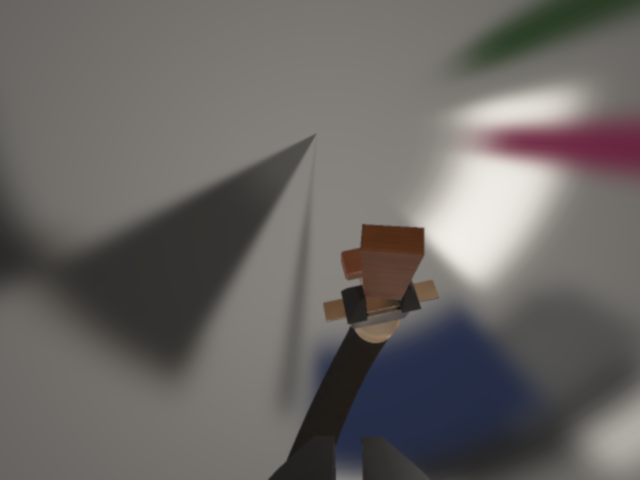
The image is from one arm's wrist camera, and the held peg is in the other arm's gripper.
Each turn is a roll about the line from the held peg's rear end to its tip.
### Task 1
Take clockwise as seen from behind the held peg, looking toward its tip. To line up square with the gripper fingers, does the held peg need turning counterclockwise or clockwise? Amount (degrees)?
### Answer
18 deg clockwise
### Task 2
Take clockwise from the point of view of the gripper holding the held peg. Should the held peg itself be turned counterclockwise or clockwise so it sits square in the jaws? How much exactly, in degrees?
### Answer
18 deg clockwise
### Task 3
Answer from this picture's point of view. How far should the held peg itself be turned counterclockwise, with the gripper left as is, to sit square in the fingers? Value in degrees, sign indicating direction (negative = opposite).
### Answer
18
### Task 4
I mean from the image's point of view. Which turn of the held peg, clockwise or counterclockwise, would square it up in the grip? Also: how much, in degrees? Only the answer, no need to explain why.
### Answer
18 deg counterclockwise
